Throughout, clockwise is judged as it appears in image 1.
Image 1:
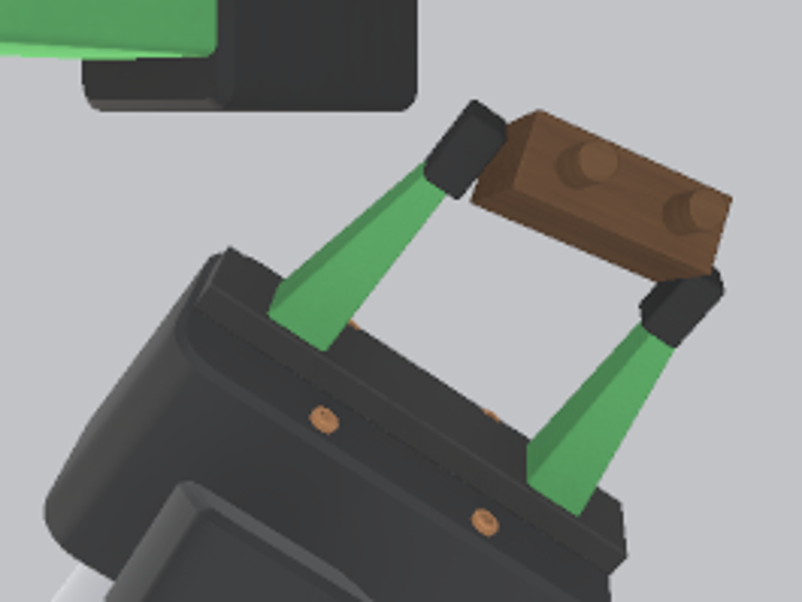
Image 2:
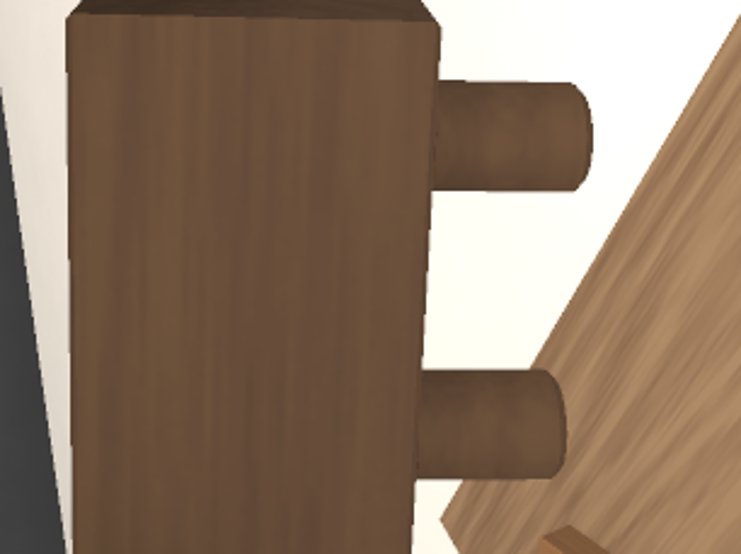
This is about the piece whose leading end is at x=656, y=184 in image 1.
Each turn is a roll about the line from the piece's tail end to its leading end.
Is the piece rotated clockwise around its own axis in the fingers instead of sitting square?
No
